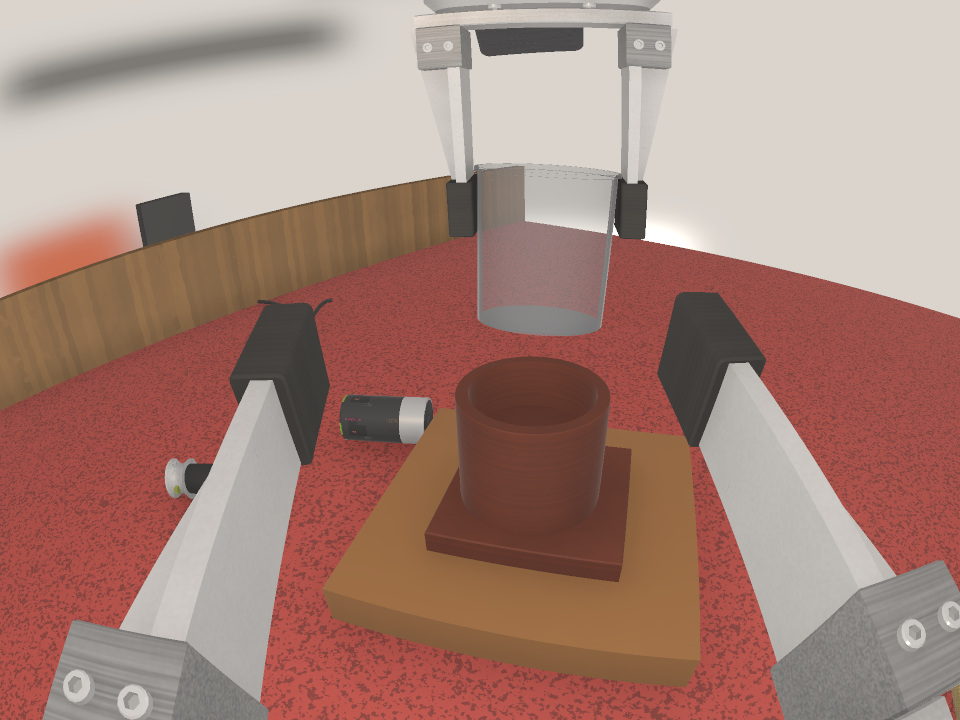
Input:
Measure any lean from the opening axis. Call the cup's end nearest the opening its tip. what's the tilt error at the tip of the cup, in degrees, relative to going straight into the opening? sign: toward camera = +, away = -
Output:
+9°

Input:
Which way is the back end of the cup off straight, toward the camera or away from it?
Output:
Away from the camera, by 9°.

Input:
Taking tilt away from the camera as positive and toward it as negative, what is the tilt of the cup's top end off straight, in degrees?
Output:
+9°

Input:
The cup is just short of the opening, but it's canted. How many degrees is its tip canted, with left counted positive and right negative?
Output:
+3°

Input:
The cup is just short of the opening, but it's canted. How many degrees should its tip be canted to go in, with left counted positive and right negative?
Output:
-3°

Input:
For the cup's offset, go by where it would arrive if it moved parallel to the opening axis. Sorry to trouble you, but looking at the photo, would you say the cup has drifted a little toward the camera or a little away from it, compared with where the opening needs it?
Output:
away

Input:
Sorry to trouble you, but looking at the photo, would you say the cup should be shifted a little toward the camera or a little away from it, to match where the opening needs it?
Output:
toward

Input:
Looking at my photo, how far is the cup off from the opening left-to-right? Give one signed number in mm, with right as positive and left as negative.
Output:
+2 mm

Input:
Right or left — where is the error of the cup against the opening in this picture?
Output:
Right

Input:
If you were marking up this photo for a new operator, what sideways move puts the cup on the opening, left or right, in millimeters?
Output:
Left, 2 mm
